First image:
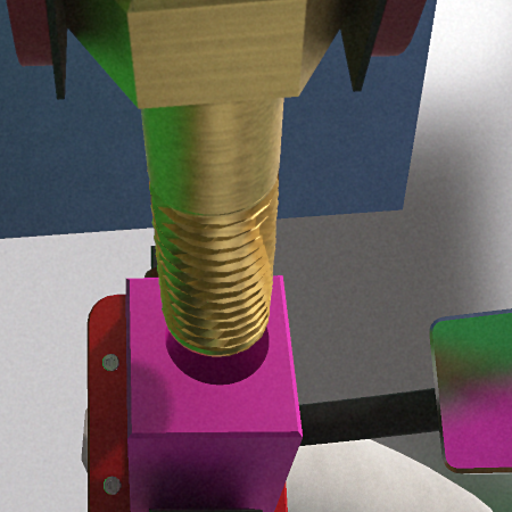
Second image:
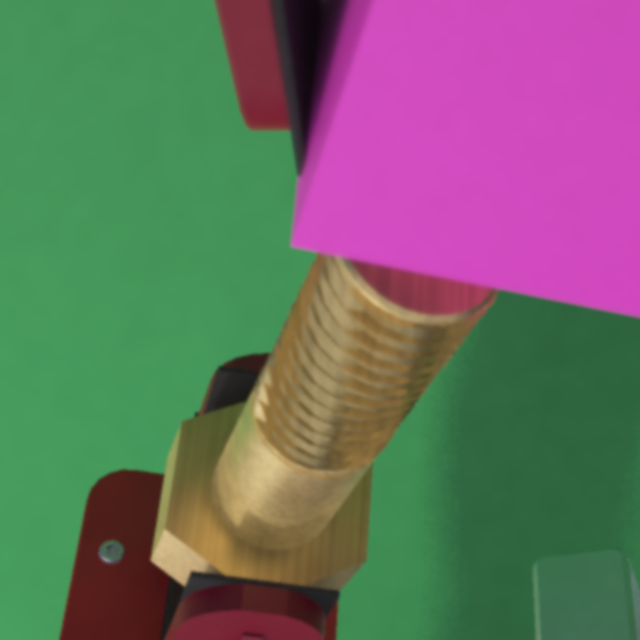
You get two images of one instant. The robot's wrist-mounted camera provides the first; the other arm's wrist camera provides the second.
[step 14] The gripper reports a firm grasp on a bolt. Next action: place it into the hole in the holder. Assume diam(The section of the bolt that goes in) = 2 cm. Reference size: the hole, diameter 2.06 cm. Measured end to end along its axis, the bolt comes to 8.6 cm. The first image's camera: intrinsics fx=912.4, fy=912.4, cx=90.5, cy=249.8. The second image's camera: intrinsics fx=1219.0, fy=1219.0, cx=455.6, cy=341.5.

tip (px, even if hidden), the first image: (216, 312)
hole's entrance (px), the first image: (216, 337)
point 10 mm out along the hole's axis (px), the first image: (220, 312)
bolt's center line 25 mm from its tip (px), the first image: (214, 232)
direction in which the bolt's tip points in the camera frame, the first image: [0.12, 0.58, 0.81]
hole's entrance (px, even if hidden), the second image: (445, 168)
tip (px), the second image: (423, 243)
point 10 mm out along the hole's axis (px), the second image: (416, 230)
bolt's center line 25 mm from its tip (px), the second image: (357, 352)
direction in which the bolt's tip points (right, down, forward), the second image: [0.35, -0.48, -0.80]
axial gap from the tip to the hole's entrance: 13.1 mm
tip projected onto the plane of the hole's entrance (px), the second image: (460, 163)
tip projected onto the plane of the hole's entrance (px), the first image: (211, 344)

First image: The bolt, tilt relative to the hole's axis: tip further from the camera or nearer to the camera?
nearer

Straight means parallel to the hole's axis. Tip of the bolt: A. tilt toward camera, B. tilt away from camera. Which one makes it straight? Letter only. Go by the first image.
B

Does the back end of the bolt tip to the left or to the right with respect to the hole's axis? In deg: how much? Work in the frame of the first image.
left, 5°

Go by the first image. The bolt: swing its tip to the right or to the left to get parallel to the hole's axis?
left

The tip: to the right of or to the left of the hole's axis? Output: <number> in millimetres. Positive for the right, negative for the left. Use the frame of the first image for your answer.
-0.8

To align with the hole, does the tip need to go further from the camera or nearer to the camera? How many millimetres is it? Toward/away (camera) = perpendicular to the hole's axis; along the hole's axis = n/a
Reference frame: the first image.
further, 1.8 mm
